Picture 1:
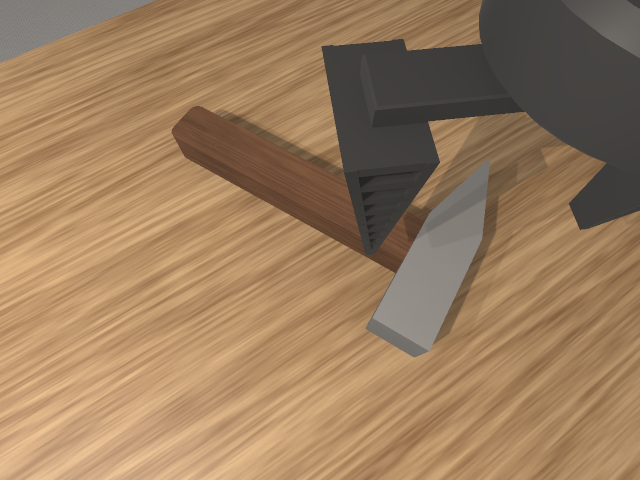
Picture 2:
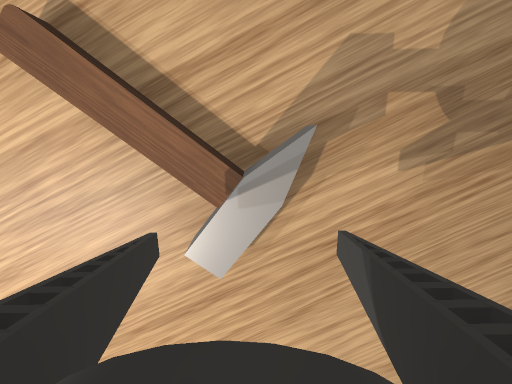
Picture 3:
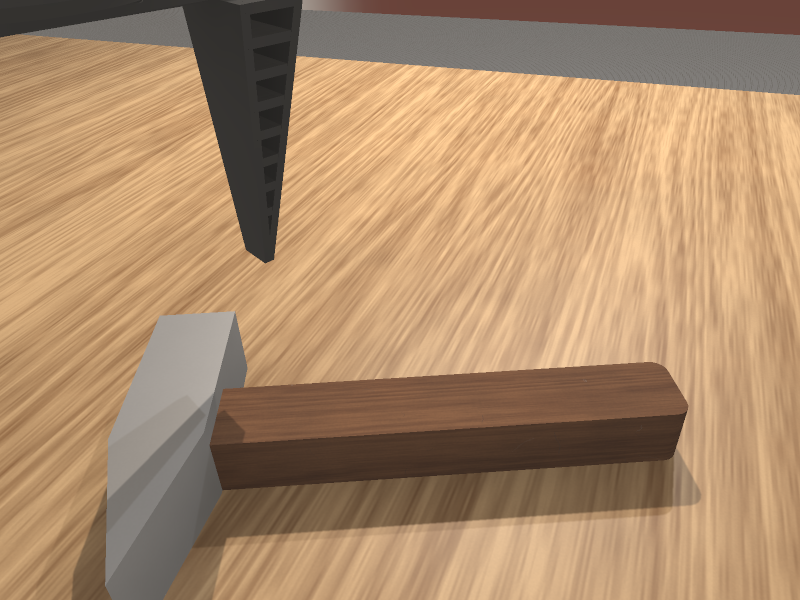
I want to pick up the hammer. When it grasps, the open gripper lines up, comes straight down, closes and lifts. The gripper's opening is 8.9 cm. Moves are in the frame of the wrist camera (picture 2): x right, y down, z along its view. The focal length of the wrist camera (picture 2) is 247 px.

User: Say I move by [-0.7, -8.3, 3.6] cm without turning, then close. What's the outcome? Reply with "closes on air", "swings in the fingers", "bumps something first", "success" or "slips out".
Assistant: bumps something first

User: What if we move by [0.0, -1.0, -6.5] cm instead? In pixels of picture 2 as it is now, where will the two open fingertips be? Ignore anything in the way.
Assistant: [48, 258] and [427, 254]

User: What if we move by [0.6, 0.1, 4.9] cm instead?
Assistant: [195, 230] and [323, 229]

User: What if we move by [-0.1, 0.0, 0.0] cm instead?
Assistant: [157, 244] and [336, 242]

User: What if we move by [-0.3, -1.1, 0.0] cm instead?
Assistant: [151, 222] and [330, 220]

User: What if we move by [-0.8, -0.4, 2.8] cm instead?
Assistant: [163, 228] and [309, 226]

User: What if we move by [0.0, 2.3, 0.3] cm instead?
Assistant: [161, 287] and [335, 285]

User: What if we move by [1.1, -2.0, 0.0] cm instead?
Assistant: [180, 204] and [358, 202]

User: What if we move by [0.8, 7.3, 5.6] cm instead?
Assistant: [199, 329] and [322, 327]
